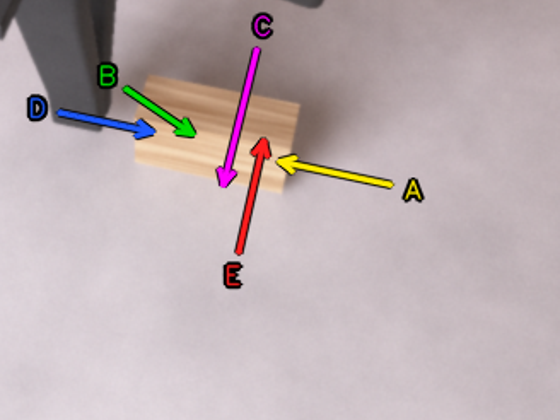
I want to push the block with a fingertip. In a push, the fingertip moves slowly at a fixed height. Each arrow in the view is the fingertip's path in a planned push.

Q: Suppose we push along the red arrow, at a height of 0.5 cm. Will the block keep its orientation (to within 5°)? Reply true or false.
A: false
